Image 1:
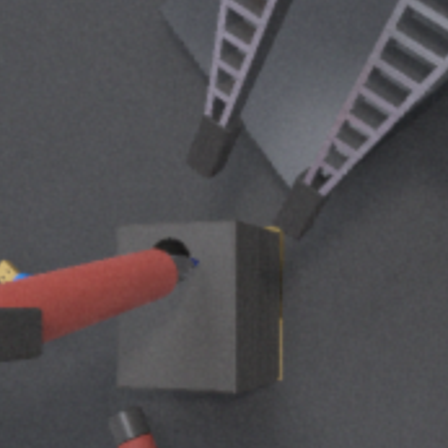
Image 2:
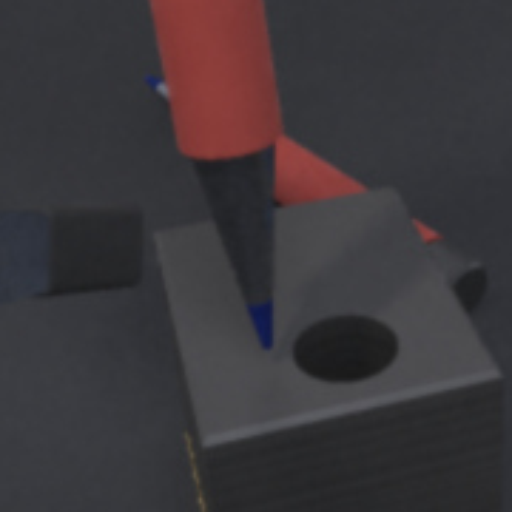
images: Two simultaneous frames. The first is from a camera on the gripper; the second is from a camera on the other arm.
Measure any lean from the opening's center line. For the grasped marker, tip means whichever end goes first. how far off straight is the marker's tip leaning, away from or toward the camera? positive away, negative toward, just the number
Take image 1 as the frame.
+3°

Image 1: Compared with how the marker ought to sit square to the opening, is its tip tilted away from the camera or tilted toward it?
Away from the camera

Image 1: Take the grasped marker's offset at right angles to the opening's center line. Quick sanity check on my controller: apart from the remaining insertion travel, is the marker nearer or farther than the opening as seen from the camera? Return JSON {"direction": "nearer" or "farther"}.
{"direction": "nearer"}

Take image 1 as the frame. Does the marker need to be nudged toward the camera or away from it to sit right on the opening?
Away from it

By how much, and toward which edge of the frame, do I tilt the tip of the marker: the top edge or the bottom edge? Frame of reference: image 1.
9° toward the bottom edge

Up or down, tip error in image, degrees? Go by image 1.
Up 9°
